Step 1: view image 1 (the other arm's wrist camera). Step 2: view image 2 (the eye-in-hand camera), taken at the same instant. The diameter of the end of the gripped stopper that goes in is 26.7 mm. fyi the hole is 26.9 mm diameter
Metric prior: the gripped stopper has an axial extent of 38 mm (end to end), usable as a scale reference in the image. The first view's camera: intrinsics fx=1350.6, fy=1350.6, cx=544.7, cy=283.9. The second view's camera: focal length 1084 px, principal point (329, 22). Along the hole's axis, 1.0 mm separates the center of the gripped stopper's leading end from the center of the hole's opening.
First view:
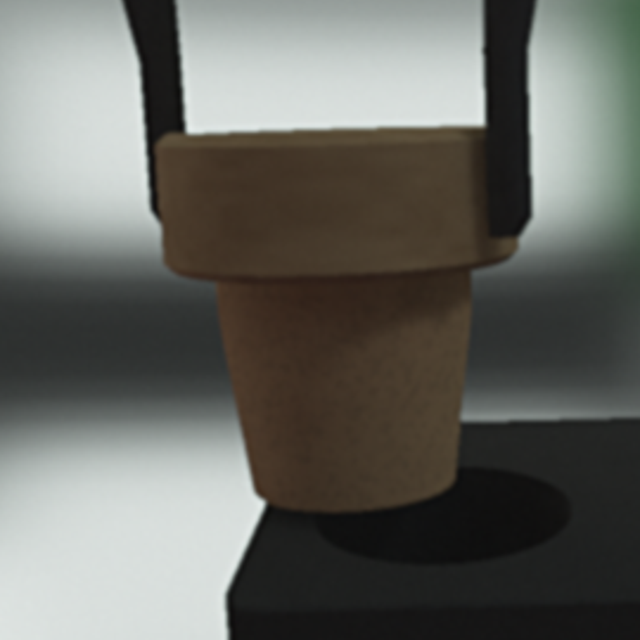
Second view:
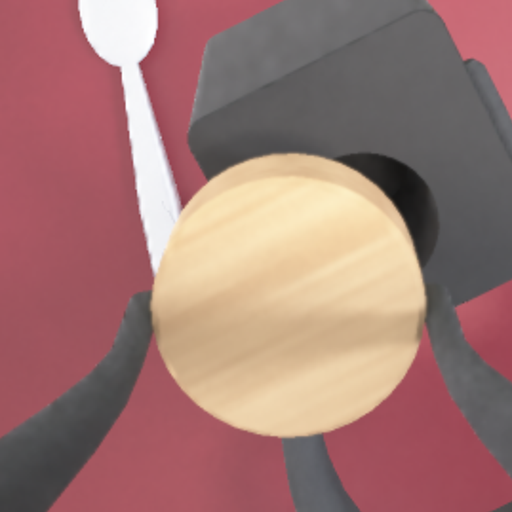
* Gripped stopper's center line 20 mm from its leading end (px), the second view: (290, 264)
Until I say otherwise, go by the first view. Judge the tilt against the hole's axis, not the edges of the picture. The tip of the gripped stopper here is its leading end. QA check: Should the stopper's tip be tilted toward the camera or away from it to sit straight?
The tip should be tilted 5° away from the camera.
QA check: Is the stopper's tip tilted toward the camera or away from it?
The tip is tilted 5° toward the camera.
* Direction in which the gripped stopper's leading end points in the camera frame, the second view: [-0.02, -0.14, 0.99]
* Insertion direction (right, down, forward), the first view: [0.01, 0.98, 0.22]
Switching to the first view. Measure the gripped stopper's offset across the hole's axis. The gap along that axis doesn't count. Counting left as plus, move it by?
-9.4 mm
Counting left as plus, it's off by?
9.4 mm
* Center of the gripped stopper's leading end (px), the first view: (354, 481)
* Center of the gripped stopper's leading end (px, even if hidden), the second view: (292, 222)
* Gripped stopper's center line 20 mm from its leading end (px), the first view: (346, 299)
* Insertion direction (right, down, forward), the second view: [-0.07, -0.21, 0.98]
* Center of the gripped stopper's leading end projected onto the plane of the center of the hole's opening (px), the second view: (292, 220)
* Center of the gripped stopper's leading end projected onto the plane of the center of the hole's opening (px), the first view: (355, 489)
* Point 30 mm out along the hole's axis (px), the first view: (435, 228)
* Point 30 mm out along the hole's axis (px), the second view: (381, 307)
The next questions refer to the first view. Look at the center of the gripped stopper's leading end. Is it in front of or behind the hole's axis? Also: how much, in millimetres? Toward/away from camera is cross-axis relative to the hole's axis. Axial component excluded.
7.6 mm behind
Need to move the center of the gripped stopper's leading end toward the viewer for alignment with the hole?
Yes
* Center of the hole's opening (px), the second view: (362, 226)
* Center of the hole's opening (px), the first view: (444, 511)
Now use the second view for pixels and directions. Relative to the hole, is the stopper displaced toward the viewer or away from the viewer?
Toward the viewer
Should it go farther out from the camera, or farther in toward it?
Farther out from the camera, 3.4 mm.
